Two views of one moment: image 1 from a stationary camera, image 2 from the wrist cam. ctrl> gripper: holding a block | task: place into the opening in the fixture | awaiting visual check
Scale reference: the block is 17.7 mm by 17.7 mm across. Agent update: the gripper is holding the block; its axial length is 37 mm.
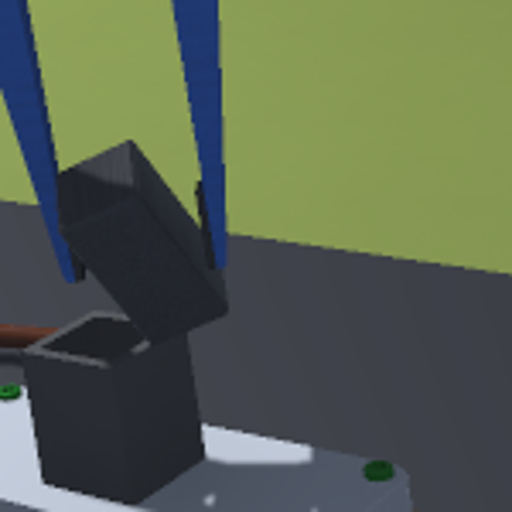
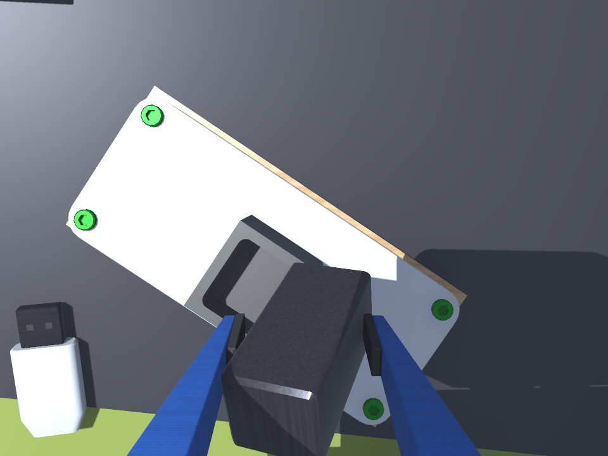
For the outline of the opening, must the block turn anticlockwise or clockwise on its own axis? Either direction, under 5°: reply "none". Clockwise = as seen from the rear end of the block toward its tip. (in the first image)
clockwise
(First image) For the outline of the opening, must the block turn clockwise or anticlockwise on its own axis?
clockwise
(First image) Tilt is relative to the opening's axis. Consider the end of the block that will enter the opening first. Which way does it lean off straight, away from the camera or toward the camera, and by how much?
Away from the camera, 25°
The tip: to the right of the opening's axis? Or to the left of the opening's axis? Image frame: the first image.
right
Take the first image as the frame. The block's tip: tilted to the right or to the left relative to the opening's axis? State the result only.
right
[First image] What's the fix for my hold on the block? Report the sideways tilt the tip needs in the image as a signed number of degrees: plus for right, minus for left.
-23°
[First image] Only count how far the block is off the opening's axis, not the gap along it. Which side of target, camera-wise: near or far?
Near.
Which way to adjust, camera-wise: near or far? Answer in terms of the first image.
Far.
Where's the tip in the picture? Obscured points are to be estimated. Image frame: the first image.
(187, 300)
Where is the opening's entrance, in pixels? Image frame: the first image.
(102, 337)
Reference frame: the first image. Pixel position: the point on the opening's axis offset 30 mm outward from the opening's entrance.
(79, 196)
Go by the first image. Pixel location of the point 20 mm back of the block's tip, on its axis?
(137, 238)
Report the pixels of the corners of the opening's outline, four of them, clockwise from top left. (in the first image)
(37, 348), (96, 315), (168, 327), (109, 361)
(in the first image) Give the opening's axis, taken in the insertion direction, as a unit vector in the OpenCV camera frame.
[0.17, 0.97, 0.15]
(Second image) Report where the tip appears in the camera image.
(333, 297)
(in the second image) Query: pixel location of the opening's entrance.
(254, 291)
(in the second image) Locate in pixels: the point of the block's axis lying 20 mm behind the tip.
(303, 358)
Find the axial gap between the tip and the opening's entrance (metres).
0.0062 m
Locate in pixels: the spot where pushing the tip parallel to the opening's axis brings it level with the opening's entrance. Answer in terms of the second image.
(332, 292)
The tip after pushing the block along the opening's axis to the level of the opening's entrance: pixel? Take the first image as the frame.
(191, 330)
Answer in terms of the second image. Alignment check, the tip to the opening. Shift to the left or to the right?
left
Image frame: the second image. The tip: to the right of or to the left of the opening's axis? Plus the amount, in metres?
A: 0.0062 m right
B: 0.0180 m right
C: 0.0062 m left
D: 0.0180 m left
B
